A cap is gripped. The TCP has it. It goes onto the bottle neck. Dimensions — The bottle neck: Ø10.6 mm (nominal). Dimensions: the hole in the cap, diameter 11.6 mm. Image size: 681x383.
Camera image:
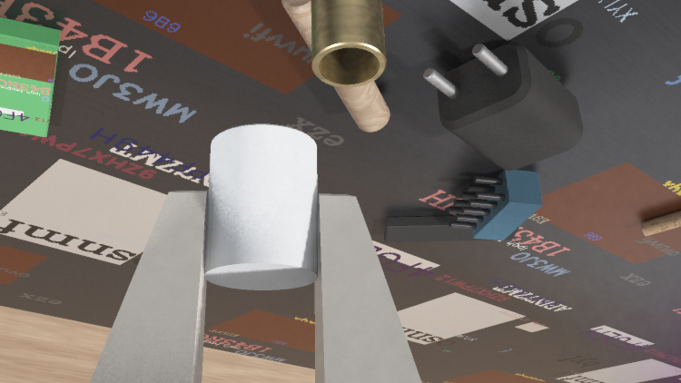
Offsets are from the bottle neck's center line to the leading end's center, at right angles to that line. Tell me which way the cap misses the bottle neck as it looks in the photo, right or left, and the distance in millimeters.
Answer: Left, 12.1 millimeters

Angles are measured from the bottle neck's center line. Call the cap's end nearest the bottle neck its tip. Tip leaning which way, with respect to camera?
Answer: Toward the camera.

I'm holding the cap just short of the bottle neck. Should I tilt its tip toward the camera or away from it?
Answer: Away from the camera.

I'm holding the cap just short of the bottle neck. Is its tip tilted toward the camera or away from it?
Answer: Toward the camera.

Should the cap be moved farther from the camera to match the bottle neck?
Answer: No

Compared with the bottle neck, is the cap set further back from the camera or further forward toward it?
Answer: Further back
